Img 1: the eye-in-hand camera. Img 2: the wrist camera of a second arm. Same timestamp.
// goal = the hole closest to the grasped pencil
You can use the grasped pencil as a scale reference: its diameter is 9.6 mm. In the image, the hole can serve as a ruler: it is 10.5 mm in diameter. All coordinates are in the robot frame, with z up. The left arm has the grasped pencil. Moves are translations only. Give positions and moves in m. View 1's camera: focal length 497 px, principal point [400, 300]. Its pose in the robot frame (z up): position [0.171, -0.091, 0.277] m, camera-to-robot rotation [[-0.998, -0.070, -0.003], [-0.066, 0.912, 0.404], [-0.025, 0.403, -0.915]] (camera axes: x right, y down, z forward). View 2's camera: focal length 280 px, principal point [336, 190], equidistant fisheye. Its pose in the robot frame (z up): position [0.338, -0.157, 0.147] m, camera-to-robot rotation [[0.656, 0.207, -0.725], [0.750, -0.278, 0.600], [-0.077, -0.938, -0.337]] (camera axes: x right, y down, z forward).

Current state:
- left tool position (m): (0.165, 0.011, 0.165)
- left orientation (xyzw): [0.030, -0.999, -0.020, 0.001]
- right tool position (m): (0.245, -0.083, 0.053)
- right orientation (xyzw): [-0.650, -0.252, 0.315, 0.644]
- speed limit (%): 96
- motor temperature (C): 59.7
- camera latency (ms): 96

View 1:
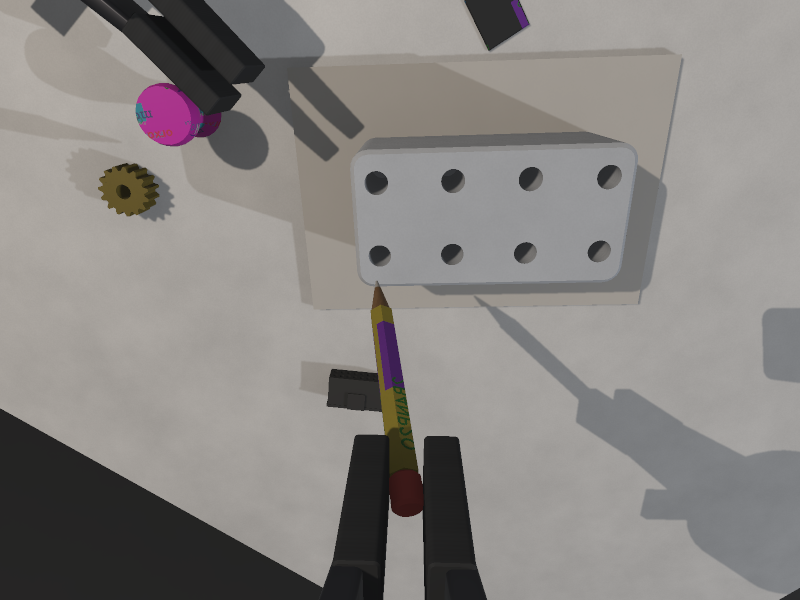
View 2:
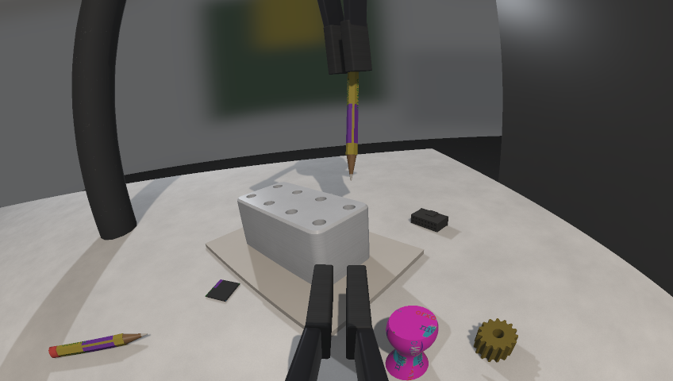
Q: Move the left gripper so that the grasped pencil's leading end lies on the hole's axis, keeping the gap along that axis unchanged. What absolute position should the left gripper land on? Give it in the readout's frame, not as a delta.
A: (0.165, 0.007, 0.165)

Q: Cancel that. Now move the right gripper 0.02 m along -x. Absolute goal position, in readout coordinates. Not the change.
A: (0.225, -0.083, 0.053)
